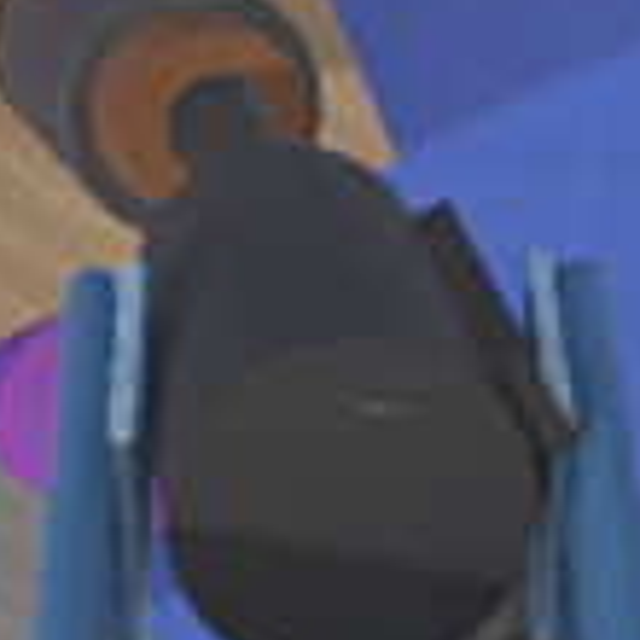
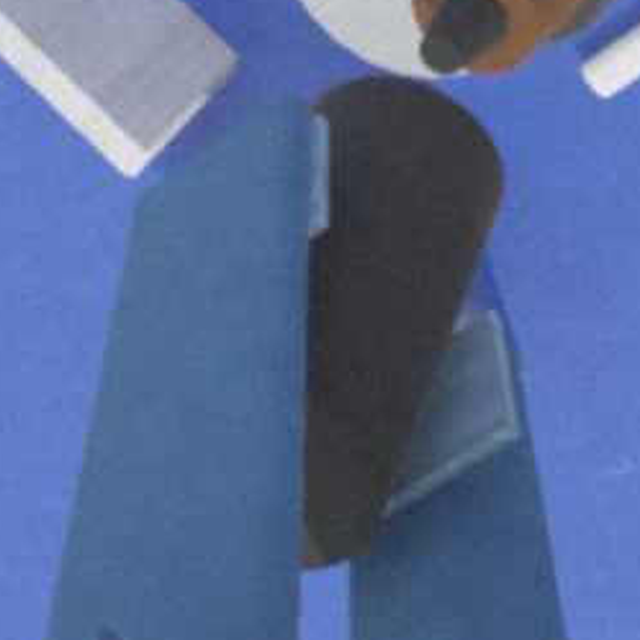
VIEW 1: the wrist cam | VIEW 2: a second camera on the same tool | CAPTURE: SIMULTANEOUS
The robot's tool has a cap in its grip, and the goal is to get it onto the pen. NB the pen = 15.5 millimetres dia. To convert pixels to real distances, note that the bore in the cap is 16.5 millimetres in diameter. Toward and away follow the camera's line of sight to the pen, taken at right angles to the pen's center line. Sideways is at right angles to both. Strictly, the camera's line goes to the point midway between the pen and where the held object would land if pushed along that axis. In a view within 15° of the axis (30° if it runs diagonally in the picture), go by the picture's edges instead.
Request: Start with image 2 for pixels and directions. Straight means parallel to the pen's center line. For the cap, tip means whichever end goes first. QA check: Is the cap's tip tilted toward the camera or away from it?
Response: The tip is tilted 6° away from the camera.

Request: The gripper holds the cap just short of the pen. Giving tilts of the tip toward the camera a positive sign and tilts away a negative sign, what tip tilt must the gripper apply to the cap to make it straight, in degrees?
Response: +6°

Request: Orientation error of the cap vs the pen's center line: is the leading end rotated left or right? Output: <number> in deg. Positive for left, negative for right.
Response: 8

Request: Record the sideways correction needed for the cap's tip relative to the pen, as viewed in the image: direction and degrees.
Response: Right, 8°

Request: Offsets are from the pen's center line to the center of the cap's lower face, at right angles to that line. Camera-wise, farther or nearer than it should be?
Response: Nearer
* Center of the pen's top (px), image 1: [237, 139]
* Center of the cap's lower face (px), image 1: [282, 285]
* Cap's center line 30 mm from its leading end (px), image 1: [337, 468]
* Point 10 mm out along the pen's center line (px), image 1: [263, 156]
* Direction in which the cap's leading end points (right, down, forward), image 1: [-0.06, -0.15, 0.99]
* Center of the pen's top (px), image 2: [439, 55]
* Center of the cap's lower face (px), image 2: [400, 164]
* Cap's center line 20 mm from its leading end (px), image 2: [327, 316]
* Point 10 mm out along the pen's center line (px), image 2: [394, 109]
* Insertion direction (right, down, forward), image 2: [0.47, -0.46, 0.75]
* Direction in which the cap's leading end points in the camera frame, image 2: [0.31, -0.48, 0.82]
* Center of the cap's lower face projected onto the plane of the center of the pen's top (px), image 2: [497, 43]
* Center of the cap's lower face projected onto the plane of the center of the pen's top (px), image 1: [225, 235]

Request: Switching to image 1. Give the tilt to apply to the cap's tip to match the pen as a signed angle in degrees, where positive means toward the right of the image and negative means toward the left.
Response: -5°

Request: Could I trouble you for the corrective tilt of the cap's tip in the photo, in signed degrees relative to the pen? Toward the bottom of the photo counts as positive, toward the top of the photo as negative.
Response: +9°

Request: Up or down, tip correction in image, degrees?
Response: Down 9°
